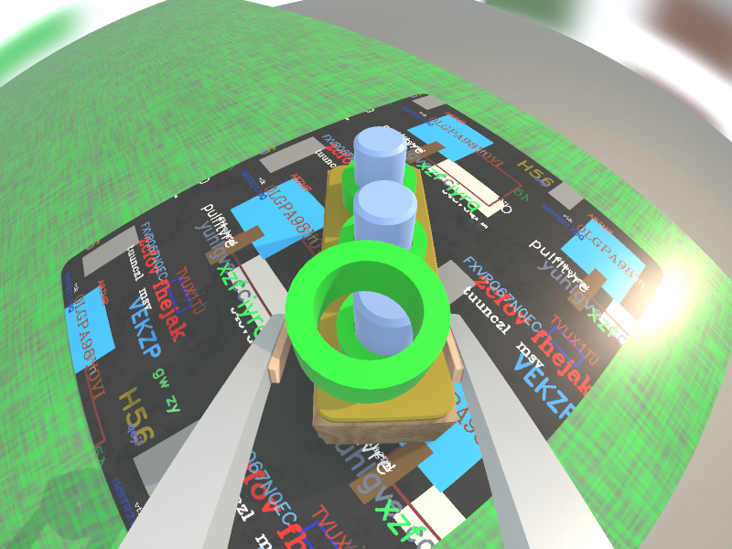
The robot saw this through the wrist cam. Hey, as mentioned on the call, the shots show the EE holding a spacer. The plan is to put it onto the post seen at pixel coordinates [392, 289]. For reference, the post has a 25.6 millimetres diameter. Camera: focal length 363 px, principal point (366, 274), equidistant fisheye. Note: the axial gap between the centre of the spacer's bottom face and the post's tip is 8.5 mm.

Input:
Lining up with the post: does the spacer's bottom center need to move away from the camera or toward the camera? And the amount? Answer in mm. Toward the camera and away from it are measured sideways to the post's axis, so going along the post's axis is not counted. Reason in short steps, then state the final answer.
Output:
Bottom at (365, 333), post at (392, 289)
Gap along the axis ≈ 8.5 mm
Pushed straight on, it lands at (365, 345)
Its miss has a component of 57.9 px toward the camera
Scale that way ≈ 2.88 px/mm
Offset = 57.9 / 2.88 = 20.1 mm
Answer: away, 20.1 mm
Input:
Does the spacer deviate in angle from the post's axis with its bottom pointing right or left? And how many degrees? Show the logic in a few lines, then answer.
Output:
Bottom at (365, 333)
10 mm back along its center line: (367, 317)
If it were straight, that would be at (365, 315)
The difference has a component of 2.3 px right
At about 4.04 px/mm, that's 2.3 / 4.04 = 0.6 mm
Its back end leans asin(0.6 / 10) = 3° that way, so its bottom points left
Answer: left, 3°
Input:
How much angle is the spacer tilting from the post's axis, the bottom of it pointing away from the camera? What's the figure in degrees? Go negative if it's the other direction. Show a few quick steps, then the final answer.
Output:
If it were straight, the spacer would be seen about 25° from end-on
It's seen about 23° from end-on
Its back end leans 25 - 23 = 2° toward the camera, so its bottom points away from the camera
Answer: 2
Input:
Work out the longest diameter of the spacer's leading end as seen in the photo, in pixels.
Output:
143 px
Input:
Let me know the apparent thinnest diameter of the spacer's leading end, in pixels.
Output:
131 px
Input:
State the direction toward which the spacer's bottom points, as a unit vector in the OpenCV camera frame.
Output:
[-0.05, 0.53, 0.85]
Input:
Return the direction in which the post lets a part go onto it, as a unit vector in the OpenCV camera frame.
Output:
[0.00, 0.57, 0.82]
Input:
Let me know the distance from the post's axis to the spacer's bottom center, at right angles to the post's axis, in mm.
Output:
21.3 mm
